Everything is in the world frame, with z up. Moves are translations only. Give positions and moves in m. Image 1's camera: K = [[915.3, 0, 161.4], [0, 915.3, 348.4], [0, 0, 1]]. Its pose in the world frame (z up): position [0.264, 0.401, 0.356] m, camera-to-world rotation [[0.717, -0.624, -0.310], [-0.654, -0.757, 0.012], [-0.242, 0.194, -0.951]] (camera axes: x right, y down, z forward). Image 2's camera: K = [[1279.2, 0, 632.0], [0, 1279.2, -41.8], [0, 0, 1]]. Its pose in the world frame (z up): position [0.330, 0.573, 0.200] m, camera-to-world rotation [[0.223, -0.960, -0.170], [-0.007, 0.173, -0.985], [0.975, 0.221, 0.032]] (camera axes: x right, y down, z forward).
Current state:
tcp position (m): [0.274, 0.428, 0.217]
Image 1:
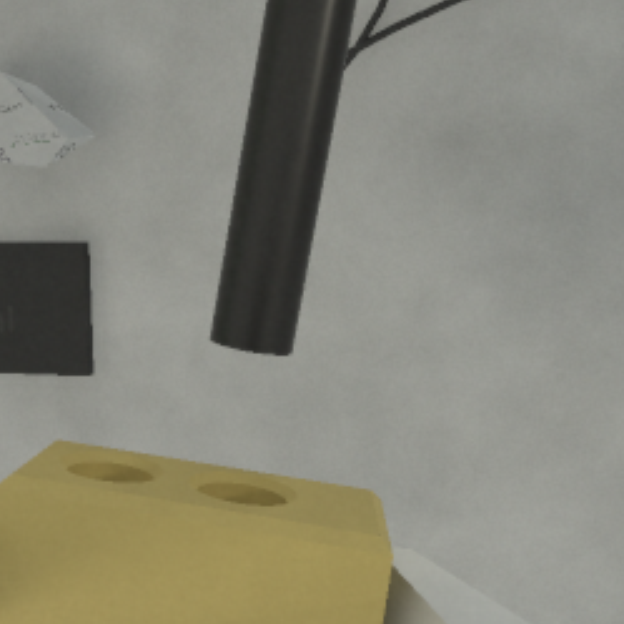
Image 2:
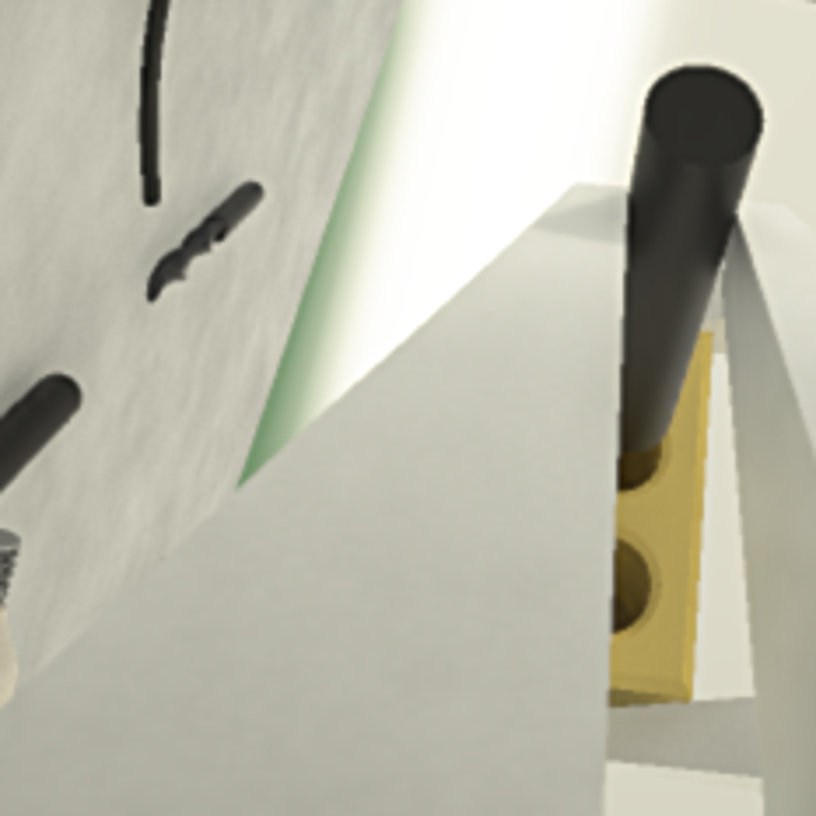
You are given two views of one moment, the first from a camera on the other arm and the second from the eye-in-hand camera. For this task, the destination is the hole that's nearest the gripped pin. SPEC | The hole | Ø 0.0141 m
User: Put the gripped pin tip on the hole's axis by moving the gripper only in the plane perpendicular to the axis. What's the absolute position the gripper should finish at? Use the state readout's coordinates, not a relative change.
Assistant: [0.275, 0.427, 0.217]
